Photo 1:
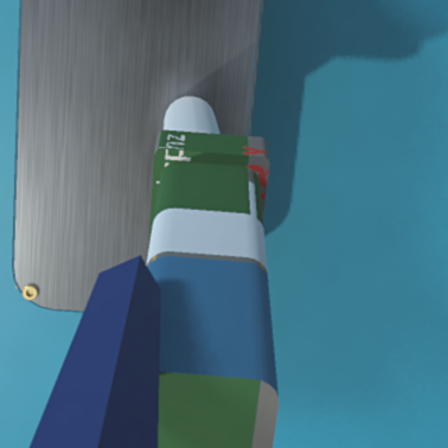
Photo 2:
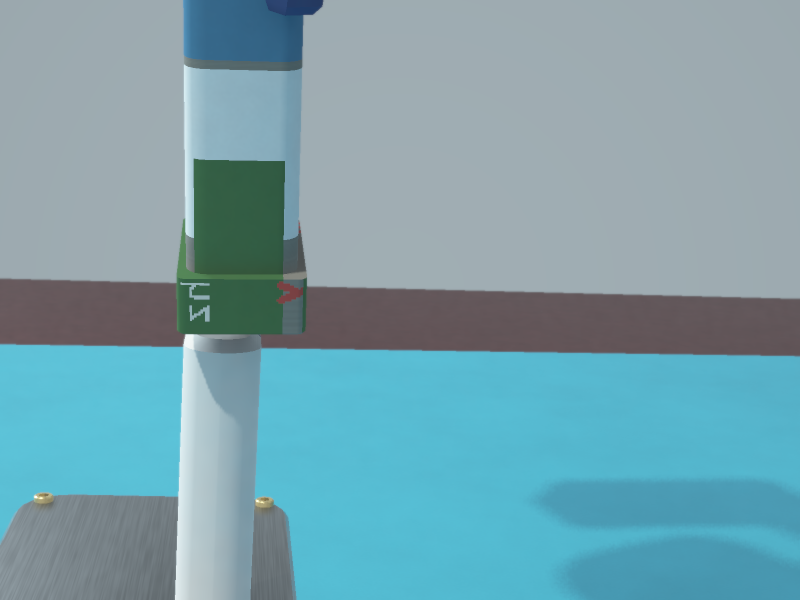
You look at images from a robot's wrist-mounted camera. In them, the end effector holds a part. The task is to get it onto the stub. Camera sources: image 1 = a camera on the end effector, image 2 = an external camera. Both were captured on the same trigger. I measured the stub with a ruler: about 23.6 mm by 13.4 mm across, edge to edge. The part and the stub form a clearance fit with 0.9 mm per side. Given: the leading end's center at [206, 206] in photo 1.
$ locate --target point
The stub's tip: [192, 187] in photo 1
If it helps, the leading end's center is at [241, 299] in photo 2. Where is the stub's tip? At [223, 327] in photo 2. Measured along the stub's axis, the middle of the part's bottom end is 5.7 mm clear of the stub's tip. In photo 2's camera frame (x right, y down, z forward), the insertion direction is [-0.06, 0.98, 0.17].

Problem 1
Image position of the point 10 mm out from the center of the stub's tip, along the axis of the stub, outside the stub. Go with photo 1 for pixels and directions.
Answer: [193, 199]
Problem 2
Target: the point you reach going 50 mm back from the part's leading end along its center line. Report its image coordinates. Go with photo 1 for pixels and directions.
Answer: [200, 354]
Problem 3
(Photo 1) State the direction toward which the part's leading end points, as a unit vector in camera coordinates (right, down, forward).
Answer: [0.04, -0.46, 0.89]
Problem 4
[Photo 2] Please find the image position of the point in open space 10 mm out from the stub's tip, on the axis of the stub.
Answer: [225, 272]
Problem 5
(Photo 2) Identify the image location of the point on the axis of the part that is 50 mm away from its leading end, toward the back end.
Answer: [243, 12]
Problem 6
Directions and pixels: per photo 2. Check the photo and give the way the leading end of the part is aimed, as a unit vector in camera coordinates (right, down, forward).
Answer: [-0.05, 0.93, 0.37]
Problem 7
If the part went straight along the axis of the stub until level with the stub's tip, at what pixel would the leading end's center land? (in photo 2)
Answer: [240, 330]
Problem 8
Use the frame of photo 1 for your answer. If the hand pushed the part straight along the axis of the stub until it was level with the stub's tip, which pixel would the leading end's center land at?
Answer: [205, 199]
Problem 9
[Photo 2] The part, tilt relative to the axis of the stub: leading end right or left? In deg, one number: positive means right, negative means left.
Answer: 2
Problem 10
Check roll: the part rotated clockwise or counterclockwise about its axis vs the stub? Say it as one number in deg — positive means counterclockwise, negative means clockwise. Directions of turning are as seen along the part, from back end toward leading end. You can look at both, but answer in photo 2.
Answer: 0
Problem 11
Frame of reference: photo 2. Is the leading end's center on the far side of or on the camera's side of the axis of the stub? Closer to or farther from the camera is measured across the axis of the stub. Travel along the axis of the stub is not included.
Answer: Camera's side
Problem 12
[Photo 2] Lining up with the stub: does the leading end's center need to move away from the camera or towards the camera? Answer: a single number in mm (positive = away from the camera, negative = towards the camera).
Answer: 2.2
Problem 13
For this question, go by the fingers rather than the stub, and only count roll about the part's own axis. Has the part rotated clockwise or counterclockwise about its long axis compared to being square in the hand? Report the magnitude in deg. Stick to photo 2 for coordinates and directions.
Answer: Clockwise, 30 degrees
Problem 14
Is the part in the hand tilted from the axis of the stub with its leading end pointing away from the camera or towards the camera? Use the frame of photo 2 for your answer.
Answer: Away
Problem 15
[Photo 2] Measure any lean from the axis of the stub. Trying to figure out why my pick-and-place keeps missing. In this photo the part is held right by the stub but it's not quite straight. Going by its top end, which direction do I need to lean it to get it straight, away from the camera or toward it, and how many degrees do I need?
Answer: Away from the camera, 12°
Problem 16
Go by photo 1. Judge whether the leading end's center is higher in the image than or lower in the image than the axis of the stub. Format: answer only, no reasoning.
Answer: Lower
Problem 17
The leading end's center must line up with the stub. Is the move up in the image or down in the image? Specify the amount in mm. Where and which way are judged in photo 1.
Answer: Up, 2.4 mm
